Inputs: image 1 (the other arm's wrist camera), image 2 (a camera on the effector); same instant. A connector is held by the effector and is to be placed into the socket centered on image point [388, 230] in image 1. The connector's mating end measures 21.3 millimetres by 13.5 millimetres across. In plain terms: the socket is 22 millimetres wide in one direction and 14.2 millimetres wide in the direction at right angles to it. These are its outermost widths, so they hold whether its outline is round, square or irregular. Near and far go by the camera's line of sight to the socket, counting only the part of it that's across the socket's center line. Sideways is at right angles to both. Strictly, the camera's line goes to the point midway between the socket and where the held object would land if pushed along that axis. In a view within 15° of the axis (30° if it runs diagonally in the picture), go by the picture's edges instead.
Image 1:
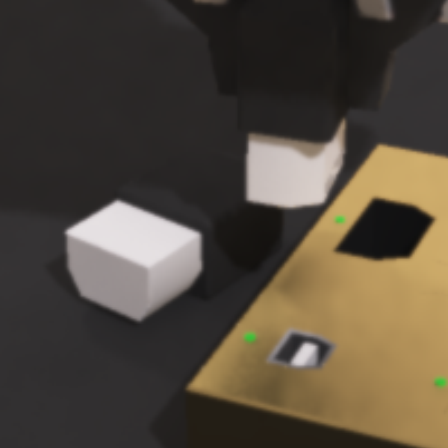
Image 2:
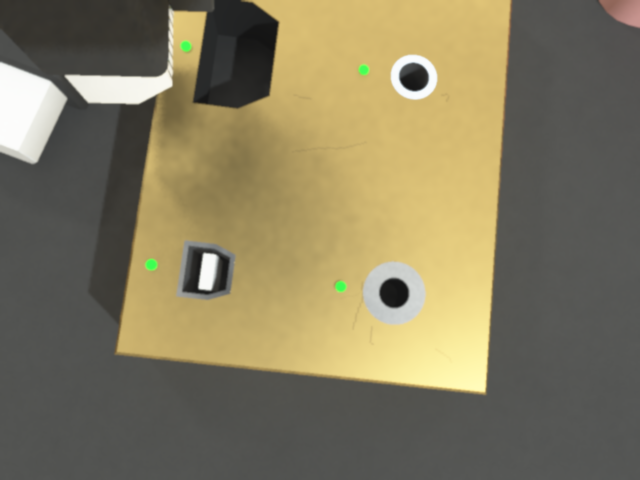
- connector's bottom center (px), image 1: (298, 177)
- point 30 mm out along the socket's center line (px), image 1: (392, 90)
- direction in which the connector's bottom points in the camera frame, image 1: [-0.06, 0.90, 0.43]
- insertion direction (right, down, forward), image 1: [-0.03, 0.92, 0.39]
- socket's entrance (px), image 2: (237, 53)
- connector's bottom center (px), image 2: (132, 42)
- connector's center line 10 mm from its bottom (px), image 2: (116, 12)
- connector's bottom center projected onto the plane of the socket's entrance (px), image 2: (148, 72)
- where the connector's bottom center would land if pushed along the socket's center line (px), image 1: (298, 229)
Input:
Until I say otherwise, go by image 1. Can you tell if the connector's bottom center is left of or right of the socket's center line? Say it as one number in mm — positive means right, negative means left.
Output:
-17.2
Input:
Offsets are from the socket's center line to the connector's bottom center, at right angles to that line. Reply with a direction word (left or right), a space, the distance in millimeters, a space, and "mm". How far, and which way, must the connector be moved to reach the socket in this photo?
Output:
right 17.2 mm
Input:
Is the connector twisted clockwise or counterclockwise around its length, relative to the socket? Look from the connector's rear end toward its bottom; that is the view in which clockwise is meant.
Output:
counterclockwise
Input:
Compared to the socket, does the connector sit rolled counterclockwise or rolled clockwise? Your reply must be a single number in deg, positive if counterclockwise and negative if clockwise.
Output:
7
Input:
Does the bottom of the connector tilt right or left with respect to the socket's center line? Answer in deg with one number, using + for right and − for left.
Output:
-1
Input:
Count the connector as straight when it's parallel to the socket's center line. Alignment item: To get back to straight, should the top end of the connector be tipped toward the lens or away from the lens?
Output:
The top end should be tipped 2° away from the lens.
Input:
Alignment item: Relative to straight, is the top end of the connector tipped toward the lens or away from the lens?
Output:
The top end is tipped 2° toward the lens.
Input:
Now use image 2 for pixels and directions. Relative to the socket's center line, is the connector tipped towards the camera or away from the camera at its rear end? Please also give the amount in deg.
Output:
2 degrees towards
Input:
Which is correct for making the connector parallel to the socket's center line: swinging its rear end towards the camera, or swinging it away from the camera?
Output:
away
